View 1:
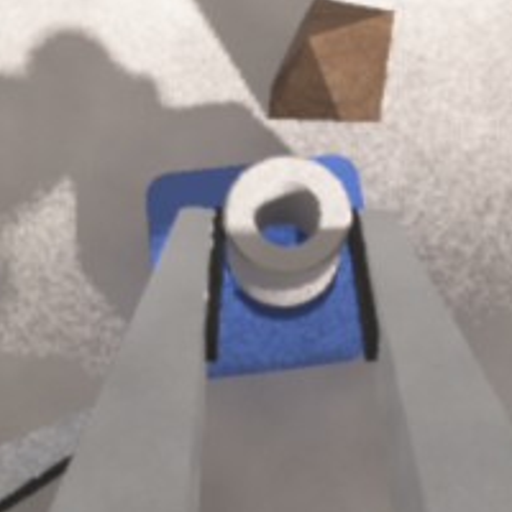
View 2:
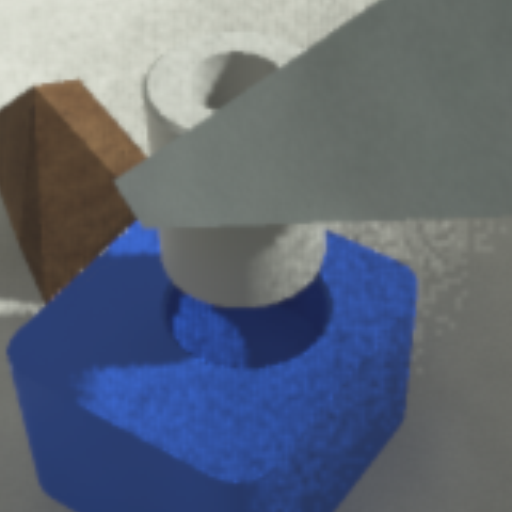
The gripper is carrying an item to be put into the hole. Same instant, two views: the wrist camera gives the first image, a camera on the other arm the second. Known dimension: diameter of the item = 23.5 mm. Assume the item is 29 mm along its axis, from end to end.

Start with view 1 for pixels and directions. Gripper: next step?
It's lined up and straight, so push it straight in.
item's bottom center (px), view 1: (282, 252)
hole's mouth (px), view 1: (281, 265)
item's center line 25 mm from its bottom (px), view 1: (286, 219)
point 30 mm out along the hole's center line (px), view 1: (285, 231)
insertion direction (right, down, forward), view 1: [-0.03, 0.48, 0.88]
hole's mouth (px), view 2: (247, 305)
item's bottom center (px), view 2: (242, 249)
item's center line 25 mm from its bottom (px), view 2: (235, 108)
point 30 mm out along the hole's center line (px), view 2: (240, 147)
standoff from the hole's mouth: 1.13 cm
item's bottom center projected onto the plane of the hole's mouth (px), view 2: (245, 304)
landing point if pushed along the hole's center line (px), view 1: (281, 264)

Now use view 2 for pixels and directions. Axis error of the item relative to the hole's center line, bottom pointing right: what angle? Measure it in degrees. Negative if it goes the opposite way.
0
